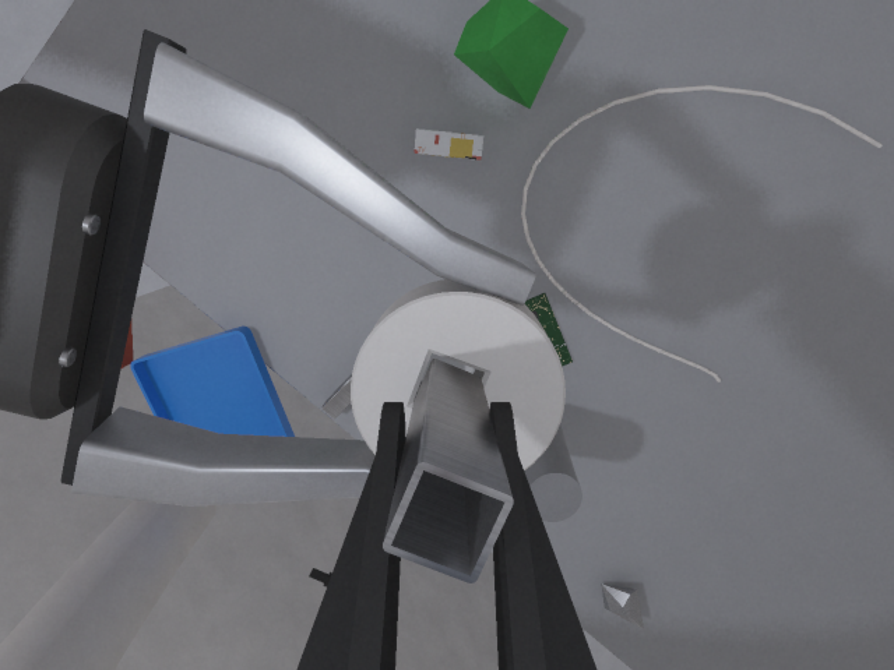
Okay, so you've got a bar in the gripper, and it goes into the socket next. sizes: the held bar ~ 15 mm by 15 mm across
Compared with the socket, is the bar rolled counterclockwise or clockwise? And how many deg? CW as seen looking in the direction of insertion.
Clockwise, 2 deg

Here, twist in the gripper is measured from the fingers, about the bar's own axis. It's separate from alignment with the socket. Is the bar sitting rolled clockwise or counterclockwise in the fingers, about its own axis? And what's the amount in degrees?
Clockwise, 23 deg

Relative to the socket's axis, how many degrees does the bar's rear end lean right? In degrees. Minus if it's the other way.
1

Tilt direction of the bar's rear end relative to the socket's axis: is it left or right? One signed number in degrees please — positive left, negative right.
-1

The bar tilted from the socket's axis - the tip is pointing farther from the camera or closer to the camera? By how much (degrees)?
Farther, 6 deg
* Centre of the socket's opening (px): (448, 389)
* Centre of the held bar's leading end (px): (447, 391)
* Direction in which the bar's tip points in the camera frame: [0.00, -0.17, 0.99]
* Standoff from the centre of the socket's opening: 1.7 mm
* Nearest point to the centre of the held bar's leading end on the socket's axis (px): (448, 391)
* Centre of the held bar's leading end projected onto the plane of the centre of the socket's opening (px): (447, 389)
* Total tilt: 6 deg
